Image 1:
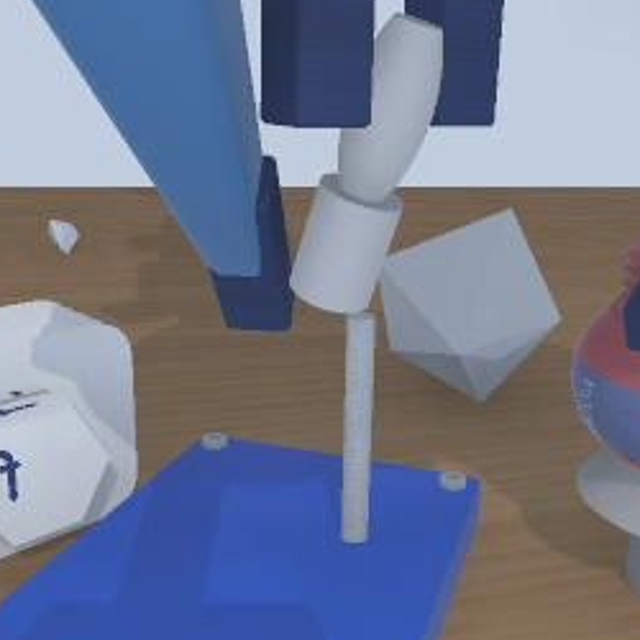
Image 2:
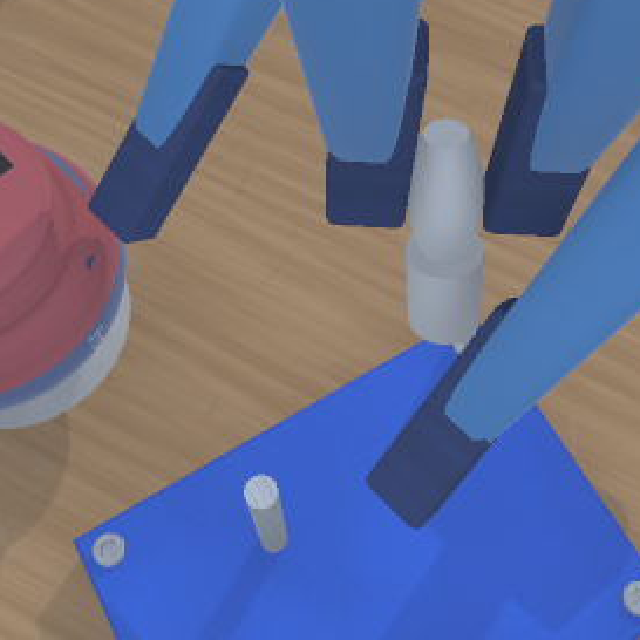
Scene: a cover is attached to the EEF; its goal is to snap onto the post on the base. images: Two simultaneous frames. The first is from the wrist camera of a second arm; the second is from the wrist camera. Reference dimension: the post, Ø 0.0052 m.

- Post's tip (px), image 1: (361, 316)
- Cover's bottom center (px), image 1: (328, 293)
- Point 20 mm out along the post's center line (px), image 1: (364, 206)
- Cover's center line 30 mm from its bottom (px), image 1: (400, 76)
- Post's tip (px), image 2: (260, 492)
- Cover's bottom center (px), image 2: (443, 316)
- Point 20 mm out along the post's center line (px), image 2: (252, 462)
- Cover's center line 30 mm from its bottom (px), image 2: (445, 171)
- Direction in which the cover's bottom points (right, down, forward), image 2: [0.06, 0.73, 0.68]
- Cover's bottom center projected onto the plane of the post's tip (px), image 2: (435, 345)
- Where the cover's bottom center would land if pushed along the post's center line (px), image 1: (326, 387)
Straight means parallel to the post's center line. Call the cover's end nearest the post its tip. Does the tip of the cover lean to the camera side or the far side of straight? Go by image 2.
It leans to the camera side, by 18°.
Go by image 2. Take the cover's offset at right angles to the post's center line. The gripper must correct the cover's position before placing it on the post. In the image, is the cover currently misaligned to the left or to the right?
To the right
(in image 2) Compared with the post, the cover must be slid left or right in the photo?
Left
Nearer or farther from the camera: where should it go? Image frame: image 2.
nearer
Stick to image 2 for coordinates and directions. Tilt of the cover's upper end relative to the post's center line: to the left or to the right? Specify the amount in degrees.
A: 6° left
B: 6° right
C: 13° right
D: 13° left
A
